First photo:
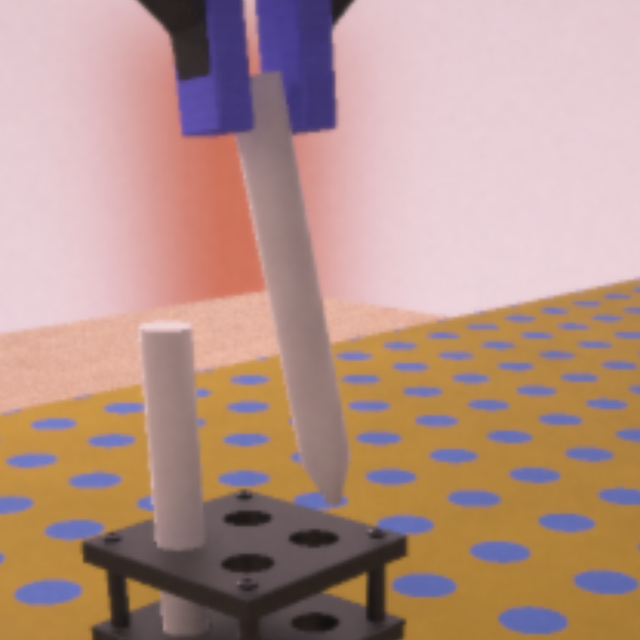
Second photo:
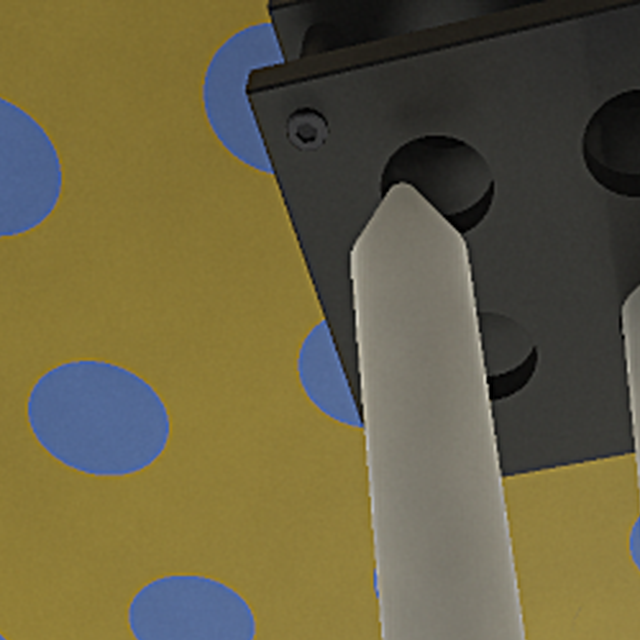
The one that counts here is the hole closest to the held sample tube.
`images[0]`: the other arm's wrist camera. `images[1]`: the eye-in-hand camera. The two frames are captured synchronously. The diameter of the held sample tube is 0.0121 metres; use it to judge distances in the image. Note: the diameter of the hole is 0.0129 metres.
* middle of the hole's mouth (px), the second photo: x=437, y=188
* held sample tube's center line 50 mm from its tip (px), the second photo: x=442, y=543
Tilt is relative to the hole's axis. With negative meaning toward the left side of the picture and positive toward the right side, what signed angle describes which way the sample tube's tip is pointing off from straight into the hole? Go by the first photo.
+11°
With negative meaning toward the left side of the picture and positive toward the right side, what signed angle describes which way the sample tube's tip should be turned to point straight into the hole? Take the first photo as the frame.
-11°
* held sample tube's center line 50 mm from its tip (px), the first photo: x=293, y=287
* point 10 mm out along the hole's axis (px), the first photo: x=313, y=499
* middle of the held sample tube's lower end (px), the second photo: x=402, y=194
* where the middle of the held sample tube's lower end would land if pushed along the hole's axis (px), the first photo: x=334, y=540
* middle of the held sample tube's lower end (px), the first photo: x=334, y=504
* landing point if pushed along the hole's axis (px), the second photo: x=405, y=155
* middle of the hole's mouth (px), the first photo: x=314, y=538
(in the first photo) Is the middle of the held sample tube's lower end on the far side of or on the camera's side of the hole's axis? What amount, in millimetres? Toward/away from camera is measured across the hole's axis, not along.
camera's side, 1 mm
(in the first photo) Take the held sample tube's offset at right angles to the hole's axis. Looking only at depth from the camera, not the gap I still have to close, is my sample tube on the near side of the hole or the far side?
It's on the near side.
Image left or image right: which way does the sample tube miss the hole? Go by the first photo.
Image right
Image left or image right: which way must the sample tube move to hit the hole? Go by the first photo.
Image left
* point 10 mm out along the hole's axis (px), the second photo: x=434, y=232
